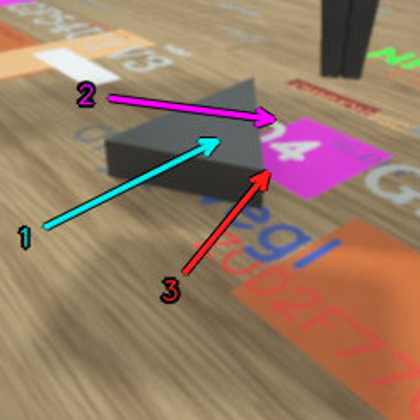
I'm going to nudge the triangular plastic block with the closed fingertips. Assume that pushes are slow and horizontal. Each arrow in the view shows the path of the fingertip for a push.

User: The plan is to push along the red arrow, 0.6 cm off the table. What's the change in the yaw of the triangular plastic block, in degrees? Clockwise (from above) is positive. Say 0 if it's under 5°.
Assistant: -20
